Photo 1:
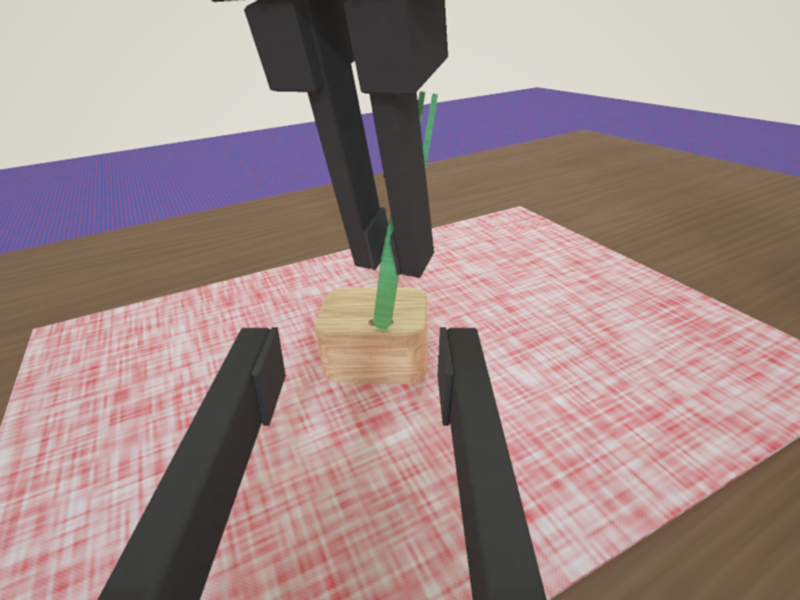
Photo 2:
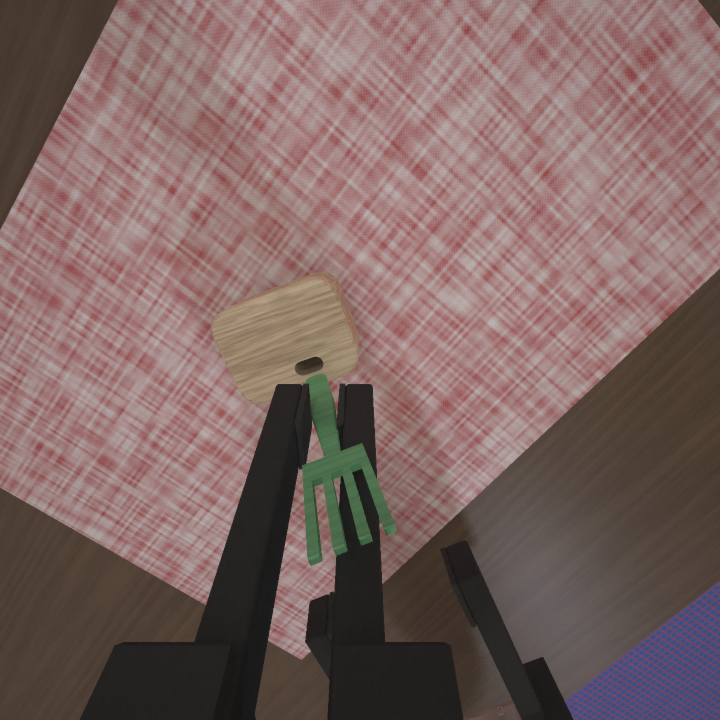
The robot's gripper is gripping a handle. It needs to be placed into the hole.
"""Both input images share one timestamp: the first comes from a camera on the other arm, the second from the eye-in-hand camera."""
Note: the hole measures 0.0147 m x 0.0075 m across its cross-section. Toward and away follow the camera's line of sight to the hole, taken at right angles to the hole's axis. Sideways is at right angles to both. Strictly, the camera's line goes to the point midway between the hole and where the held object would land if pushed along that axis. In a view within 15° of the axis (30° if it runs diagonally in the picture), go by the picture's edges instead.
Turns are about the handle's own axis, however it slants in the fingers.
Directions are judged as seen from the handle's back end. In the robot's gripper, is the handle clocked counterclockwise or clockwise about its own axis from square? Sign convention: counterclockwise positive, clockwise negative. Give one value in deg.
18

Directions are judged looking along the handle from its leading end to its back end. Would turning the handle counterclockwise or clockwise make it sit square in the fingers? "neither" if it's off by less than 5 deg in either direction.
Counterclockwise

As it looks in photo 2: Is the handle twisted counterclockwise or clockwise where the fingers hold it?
Counterclockwise
